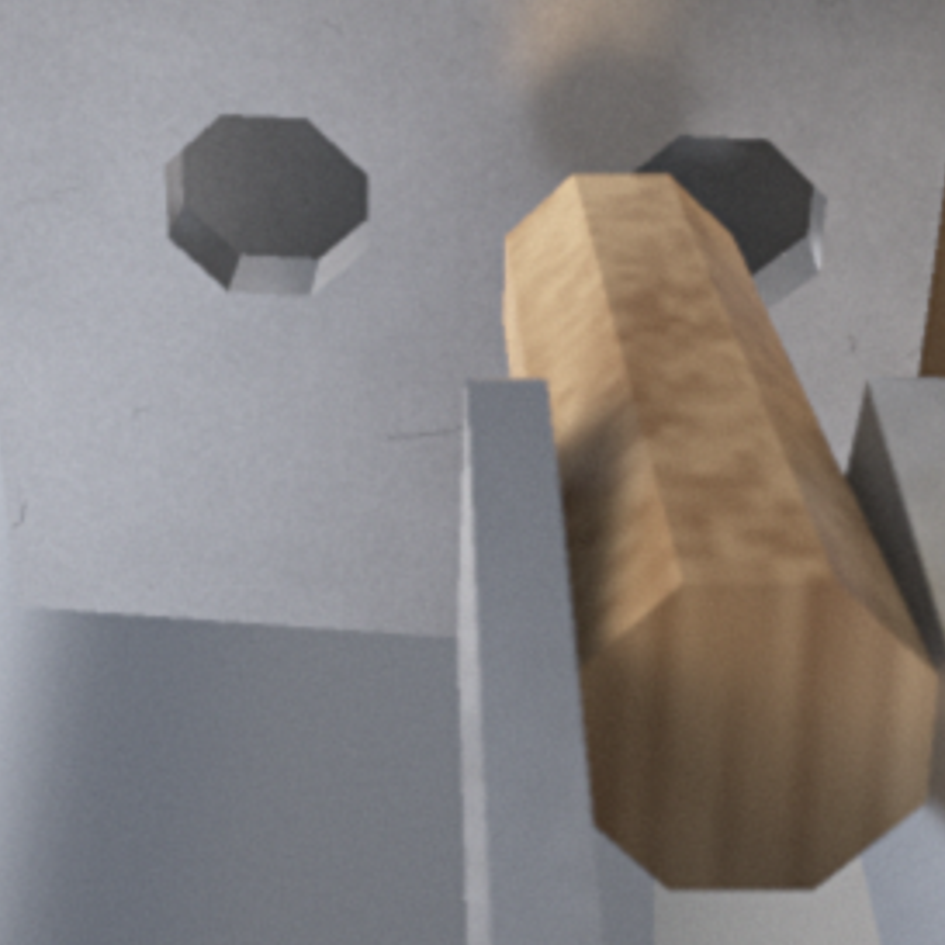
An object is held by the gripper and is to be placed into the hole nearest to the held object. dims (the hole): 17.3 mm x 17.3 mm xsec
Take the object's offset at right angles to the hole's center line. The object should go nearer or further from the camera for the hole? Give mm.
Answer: Further, 4 mm.

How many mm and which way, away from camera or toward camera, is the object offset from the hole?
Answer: 4 mm toward the camera.

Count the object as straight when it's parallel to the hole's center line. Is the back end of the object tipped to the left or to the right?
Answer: right

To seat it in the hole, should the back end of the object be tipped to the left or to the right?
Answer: left

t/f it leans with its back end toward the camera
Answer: true

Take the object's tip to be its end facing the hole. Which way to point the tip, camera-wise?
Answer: Toward the camera.

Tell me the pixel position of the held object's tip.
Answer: [617, 279]

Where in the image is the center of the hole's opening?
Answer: [716, 230]

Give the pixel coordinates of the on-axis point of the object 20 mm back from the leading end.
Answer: [657, 419]

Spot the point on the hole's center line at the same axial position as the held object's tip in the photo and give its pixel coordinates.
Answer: [731, 316]

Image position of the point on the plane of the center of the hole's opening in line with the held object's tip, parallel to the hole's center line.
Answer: [612, 196]

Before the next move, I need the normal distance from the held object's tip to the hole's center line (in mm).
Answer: 9
